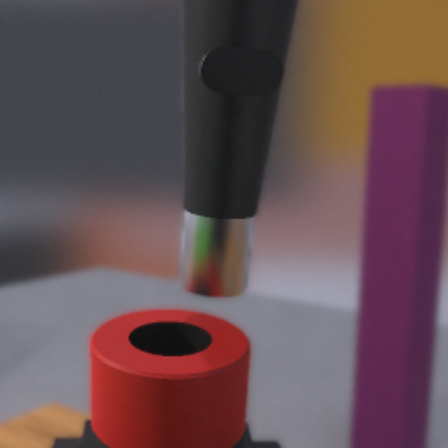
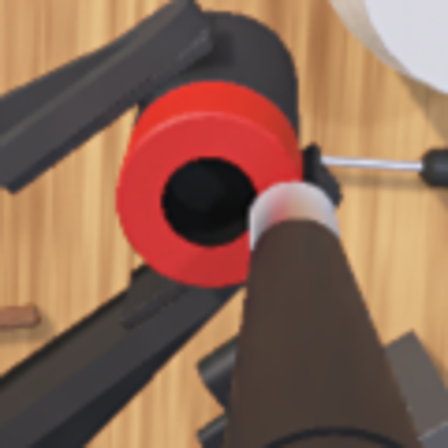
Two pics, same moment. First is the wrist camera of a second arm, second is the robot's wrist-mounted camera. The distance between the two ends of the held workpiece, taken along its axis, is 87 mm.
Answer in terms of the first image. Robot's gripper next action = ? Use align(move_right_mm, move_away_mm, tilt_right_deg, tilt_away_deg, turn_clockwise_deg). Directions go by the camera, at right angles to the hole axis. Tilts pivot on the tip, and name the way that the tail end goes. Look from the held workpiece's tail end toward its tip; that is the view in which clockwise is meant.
align(-5.1, -7.0, -2, -1, 0)
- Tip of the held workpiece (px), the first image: [212, 286]
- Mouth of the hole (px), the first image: [170, 337]
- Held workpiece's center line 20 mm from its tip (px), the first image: [227, 130]
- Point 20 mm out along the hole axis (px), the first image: [174, 176]
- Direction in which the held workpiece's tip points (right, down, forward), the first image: [-0.06, 0.94, 0.32]
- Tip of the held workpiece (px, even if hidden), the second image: [292, 221]
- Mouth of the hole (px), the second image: [209, 202]
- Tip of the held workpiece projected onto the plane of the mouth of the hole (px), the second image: [292, 205]
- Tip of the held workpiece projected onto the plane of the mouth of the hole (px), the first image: [211, 317]
